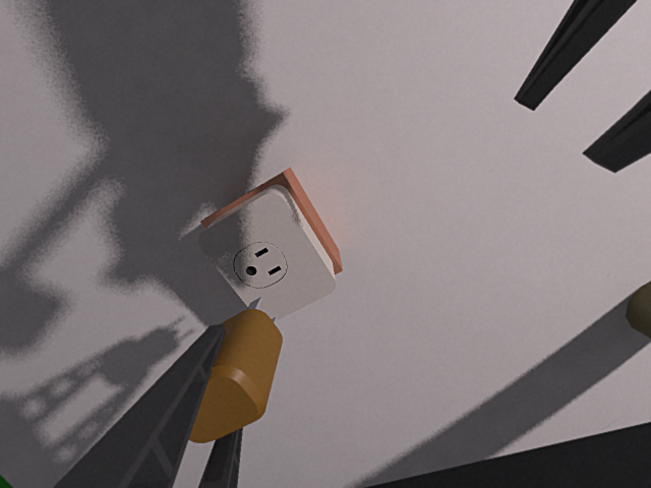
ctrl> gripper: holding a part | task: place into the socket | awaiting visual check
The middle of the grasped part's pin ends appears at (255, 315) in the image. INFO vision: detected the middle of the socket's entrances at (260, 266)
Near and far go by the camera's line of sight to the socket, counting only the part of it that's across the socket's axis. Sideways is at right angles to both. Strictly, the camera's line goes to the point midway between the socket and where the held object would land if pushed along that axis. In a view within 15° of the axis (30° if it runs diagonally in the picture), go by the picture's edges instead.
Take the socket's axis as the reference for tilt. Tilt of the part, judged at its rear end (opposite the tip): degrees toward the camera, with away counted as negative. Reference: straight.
4°
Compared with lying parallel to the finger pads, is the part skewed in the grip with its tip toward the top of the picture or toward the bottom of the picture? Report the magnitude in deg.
Down, 6°
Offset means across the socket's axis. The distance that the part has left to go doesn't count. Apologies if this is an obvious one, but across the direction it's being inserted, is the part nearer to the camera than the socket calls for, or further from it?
further
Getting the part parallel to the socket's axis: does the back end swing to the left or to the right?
Right
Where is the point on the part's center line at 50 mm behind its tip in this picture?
(218, 396)
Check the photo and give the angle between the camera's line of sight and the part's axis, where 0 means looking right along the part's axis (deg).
34°
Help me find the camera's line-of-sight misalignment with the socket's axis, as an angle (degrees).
28°
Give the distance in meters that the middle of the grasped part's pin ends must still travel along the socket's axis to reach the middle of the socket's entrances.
0.0232 m
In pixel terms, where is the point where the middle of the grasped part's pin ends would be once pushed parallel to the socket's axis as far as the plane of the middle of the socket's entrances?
(263, 290)
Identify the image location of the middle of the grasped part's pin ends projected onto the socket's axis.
(252, 287)
